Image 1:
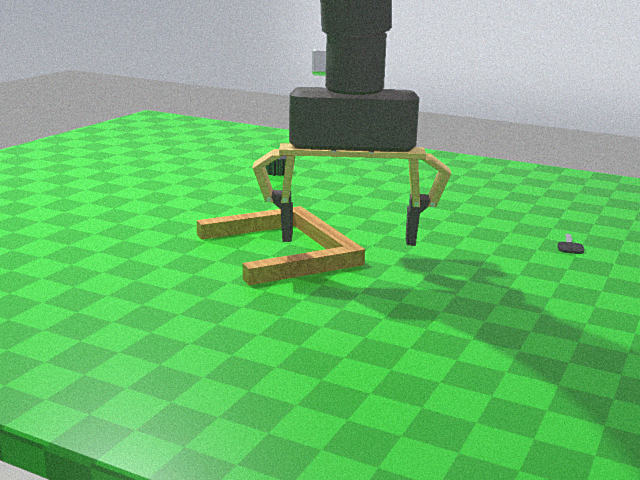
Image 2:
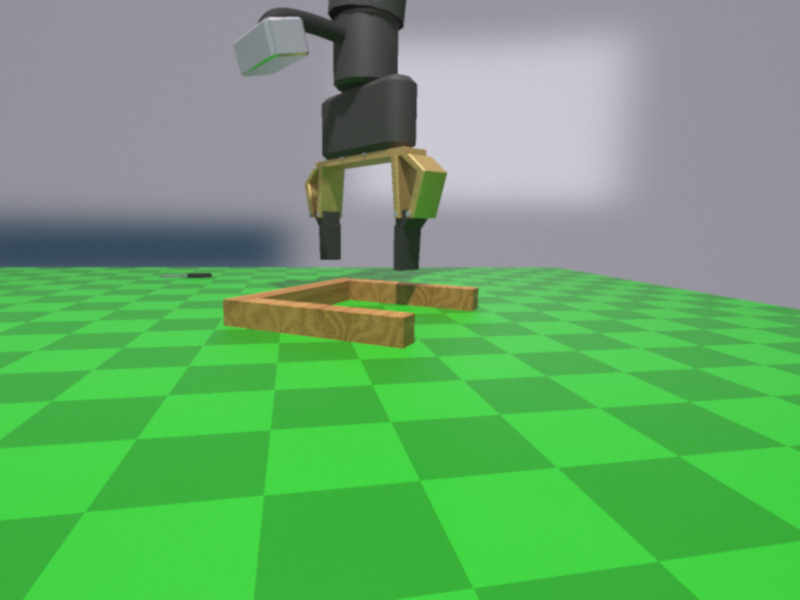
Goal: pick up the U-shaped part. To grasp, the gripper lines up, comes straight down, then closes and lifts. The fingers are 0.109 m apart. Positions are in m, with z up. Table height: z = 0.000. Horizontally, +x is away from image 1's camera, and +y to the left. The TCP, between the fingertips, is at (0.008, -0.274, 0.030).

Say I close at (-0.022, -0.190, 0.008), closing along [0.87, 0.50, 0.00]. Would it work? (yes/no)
yes
